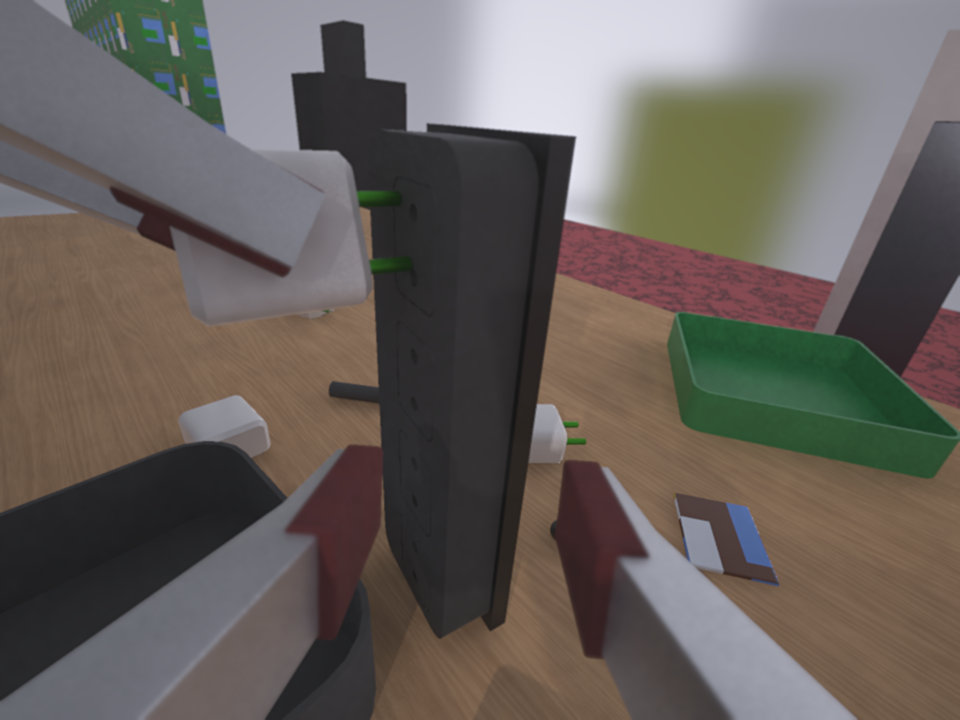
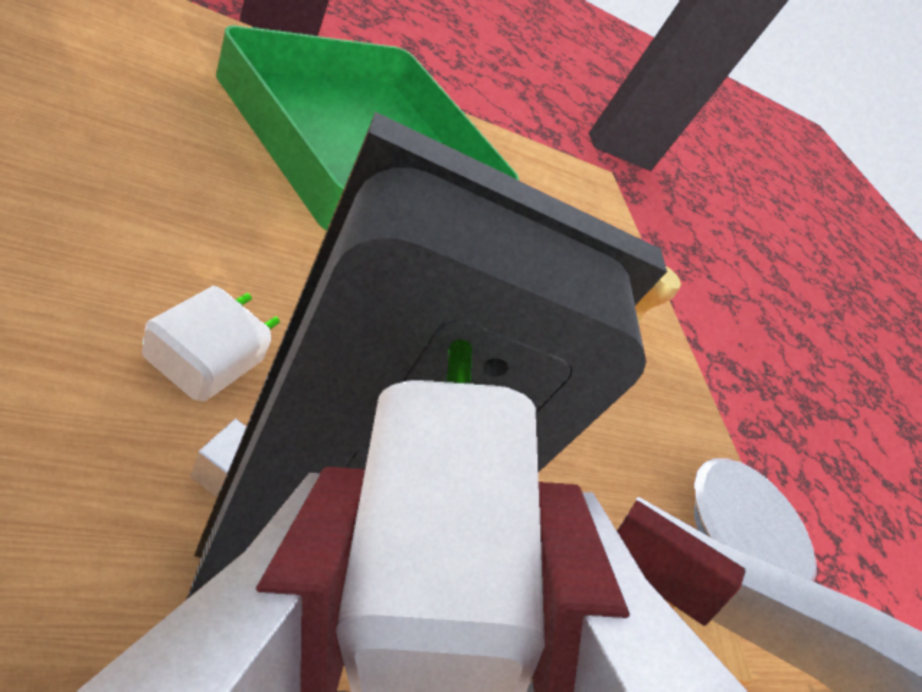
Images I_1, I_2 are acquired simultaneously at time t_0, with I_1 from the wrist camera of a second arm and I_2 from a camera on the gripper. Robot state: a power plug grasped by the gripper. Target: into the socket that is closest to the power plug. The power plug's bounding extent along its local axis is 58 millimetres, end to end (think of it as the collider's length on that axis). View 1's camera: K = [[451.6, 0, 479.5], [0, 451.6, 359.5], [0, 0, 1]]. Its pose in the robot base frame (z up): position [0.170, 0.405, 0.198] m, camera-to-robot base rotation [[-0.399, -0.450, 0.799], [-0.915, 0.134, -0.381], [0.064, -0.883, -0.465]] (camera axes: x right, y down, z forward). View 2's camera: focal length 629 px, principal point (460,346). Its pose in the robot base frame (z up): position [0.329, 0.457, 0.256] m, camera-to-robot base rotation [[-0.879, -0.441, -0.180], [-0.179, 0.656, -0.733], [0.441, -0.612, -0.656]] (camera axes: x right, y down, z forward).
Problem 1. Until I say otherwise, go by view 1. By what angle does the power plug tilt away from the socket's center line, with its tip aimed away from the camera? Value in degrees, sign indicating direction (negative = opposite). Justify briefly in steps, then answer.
If it were straight, the power plug would be seen about 67° from end-on
It's seen about 67° from end-on
Its back end leans 67 - 67 = 0°
So: 0

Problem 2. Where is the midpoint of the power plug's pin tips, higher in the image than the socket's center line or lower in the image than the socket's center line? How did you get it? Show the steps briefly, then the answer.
Tip at (404,231), socket at (413,246)
Gap along the axis ≈ 0.4 mm
Pushed straight in, it lands at (406,231)
Its miss has a component of 16.2 px up in the image
Scale that way ≈ 3.5 px/mm
Offset = 16.2 / 3.5 = 4.6 mm
So: Higher

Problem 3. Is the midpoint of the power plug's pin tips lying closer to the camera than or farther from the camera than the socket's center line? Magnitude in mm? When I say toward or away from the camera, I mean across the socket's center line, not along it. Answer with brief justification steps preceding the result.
View 1: tip at (404,231), socket at (413,246)
View 2: tip at (458,378), socket at (473,394)
Let g be the gap along the axis, d the offset away from view 1's camera, and s the offset downward in view 1
s ≈ -4.6 mm
In view 1 it looks 2.0 mm out along the axis: 0.92 g + 0.4 d + 0.01 s = 2.0
In view 2 it looks -3.1 mm across the axis (right is positive): -0.98 d - 0.19 s = -3.1
Solving: g = 0.5 mm, d = 4.1 mm
So: Farther, 4.1 mm

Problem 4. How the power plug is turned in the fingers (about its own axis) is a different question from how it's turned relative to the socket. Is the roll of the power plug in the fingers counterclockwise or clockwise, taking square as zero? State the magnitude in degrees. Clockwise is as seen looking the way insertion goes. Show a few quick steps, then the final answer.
Across its tip, its midline runs from (398,191) to (411,270)
Square in the fingers, that would run from (398,191) to (411,270)
So it's rolled about 0°
So: 0°

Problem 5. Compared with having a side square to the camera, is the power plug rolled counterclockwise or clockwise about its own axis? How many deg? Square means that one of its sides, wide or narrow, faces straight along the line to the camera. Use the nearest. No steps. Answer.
Counterclockwise, 10°

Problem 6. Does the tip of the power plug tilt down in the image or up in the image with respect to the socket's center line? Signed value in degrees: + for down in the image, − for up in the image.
0

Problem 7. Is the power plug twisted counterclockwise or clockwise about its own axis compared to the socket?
Counterclockwise

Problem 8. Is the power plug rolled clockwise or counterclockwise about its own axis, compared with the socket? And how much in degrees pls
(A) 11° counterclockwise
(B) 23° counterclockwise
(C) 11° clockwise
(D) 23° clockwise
B
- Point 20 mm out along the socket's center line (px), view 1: (345,252)
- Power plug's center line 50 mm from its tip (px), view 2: (440,634)
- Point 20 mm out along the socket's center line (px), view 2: (469,477)
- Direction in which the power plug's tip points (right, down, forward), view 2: [0.05, -0.71, 0.70]
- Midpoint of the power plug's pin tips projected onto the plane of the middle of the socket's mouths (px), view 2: (458,376)

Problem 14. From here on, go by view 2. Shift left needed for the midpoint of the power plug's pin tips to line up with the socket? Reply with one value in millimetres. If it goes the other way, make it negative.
-3.2

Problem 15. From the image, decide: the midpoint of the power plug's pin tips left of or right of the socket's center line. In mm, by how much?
Left, 3.2 mm
